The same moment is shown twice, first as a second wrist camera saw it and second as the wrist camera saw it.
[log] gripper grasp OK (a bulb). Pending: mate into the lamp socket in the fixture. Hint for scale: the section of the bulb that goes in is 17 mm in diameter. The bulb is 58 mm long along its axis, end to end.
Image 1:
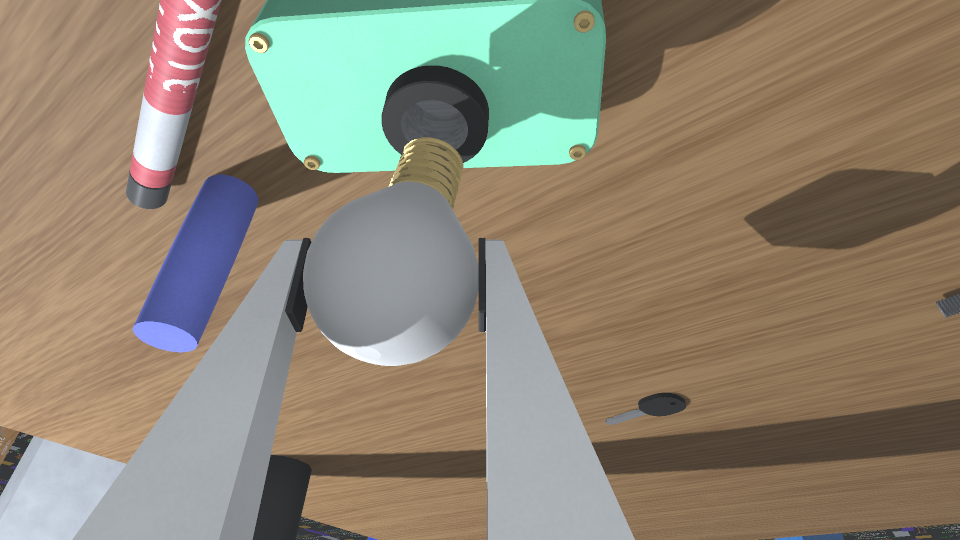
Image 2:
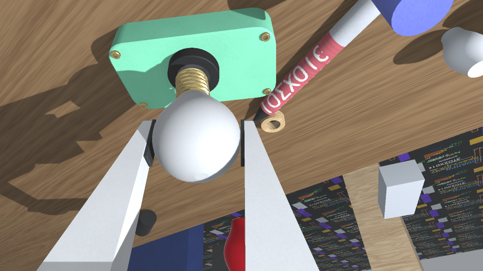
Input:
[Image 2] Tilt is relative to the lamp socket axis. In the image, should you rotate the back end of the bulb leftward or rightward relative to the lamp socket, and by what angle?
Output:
Leftward, 7°
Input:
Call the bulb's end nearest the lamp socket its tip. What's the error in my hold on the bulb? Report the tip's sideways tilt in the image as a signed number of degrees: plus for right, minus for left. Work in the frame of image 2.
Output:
-7°
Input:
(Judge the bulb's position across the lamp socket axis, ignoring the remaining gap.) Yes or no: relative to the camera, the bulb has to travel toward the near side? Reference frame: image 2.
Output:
No
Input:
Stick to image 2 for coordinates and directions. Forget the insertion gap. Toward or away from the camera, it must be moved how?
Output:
Away from the camera
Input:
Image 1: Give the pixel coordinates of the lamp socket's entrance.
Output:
(434, 128)
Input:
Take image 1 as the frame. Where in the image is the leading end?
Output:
(433, 161)
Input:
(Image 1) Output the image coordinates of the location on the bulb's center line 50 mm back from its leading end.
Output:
(379, 319)
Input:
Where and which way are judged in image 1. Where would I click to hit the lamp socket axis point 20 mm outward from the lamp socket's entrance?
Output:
(425, 181)
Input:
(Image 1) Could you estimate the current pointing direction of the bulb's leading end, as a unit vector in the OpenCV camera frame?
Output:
[0.18, -0.78, 0.60]
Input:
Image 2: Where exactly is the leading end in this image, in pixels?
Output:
(191, 79)
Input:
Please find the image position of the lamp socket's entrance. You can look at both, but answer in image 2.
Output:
(193, 77)
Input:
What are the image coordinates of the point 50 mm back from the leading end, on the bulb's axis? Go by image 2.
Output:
(199, 159)
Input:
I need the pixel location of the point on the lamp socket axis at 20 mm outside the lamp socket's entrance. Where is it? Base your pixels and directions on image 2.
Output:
(191, 103)
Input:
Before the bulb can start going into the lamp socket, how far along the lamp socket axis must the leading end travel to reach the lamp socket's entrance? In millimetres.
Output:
7.5 mm
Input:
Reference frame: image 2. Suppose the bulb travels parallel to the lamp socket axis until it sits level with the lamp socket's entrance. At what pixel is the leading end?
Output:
(192, 70)
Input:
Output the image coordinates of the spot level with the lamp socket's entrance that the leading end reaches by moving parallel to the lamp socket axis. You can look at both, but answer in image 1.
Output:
(436, 142)
